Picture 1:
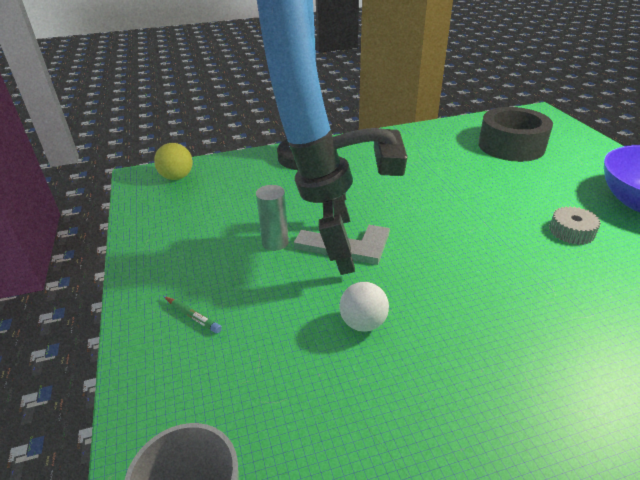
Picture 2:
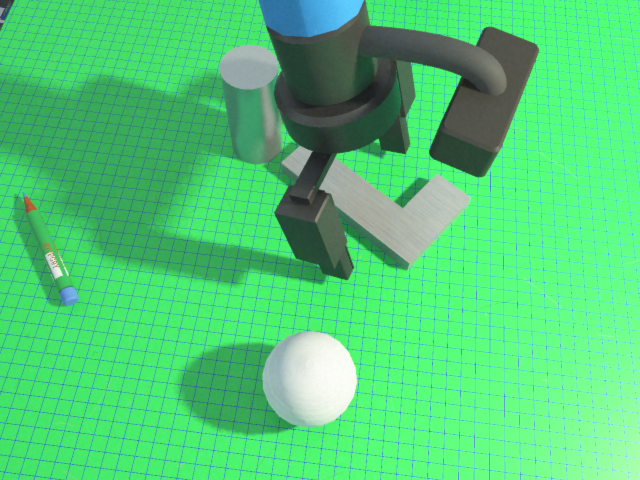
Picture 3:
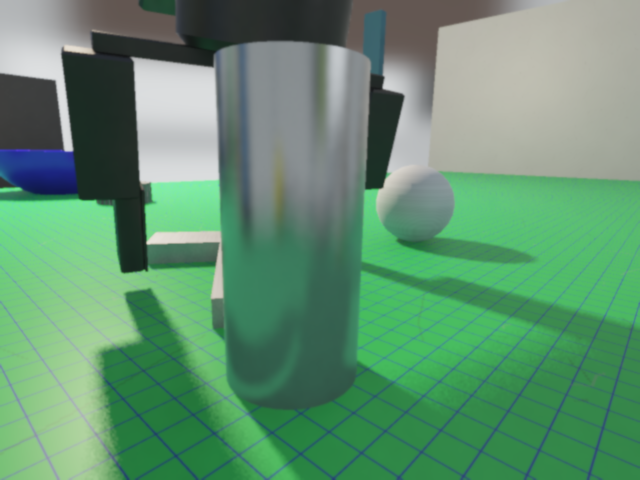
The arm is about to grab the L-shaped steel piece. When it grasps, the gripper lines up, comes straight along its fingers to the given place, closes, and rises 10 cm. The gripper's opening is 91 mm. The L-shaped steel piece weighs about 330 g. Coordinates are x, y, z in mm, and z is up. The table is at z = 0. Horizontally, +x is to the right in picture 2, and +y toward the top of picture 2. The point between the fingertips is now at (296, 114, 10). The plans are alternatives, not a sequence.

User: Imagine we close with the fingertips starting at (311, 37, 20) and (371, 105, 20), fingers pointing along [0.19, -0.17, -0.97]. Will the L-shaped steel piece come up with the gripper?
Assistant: No

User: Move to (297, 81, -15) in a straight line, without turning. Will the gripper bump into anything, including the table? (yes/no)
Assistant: yes

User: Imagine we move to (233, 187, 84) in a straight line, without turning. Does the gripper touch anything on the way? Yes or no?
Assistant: No

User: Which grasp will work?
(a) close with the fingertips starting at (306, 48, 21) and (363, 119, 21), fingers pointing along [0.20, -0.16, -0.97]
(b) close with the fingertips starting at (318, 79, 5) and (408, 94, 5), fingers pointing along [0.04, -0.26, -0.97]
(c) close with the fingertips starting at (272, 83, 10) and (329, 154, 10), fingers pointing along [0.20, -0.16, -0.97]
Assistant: (c)

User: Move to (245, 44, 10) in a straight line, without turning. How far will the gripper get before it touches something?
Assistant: About 28 mm

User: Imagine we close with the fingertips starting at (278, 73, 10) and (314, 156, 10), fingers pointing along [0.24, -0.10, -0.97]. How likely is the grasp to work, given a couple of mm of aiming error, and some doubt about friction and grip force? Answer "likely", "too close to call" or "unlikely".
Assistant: too close to call

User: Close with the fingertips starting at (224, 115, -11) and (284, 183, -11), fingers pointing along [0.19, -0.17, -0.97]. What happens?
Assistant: A finger hits the table on the way in.

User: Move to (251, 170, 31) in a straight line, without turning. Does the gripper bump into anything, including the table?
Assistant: No.
